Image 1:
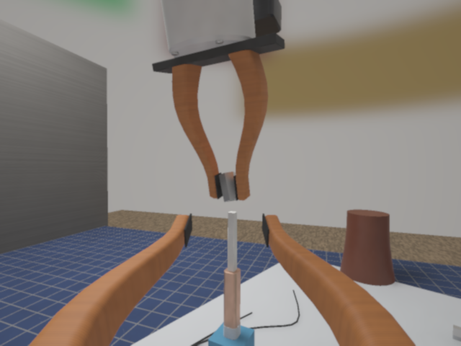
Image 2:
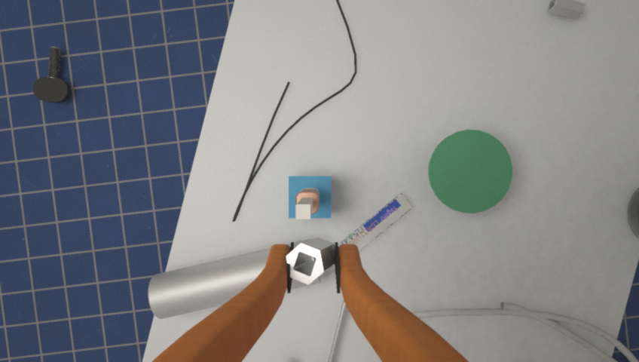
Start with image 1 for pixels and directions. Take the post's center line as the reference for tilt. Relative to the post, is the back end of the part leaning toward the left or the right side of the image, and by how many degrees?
Toward the left side, 12 degrees
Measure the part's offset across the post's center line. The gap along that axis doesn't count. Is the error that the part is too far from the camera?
No
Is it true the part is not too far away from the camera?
Yes
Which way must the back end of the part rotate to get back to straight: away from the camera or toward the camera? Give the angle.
Toward the camera, 10°
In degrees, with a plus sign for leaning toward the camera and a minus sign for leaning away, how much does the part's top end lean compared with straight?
-10°
